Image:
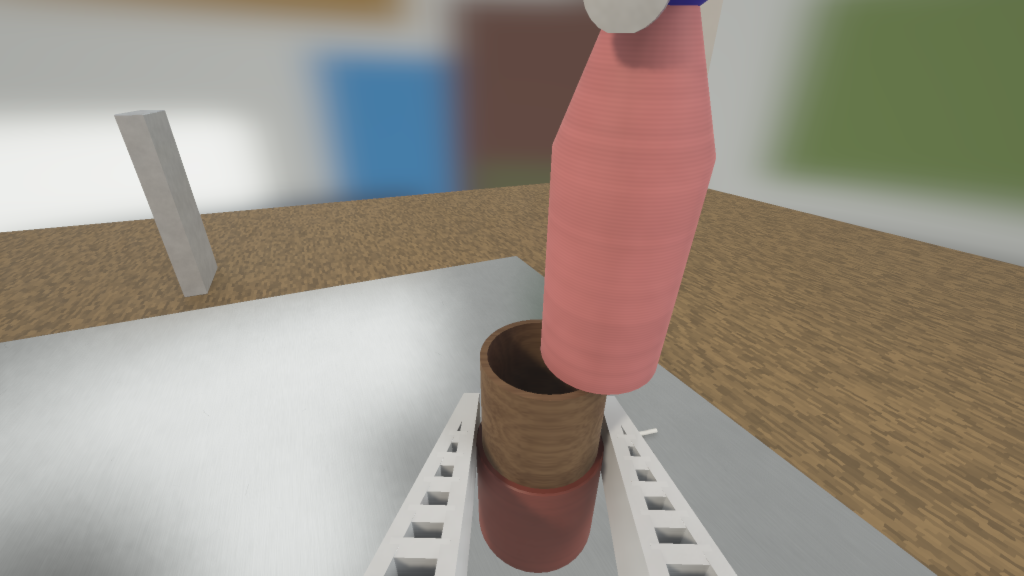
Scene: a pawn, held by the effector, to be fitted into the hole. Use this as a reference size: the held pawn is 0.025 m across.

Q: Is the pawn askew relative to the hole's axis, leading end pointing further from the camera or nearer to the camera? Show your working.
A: If it were straight, the pawn would be seen about 54° from end-on
It's seen about 48° from end-on
Its tail end leans 54 - 48 = 6° nearer to the camera, so its leading end points further from the camera
Answer: further
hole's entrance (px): (545, 354)
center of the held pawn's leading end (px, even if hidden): (597, 351)
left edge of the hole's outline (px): (488, 346)
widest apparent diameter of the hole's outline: 117 px
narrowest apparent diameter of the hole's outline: 71 px
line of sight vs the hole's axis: 53°
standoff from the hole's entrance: 1.4 mm
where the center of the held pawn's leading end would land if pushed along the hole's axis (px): (596, 357)
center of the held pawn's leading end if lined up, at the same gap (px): (545, 349)
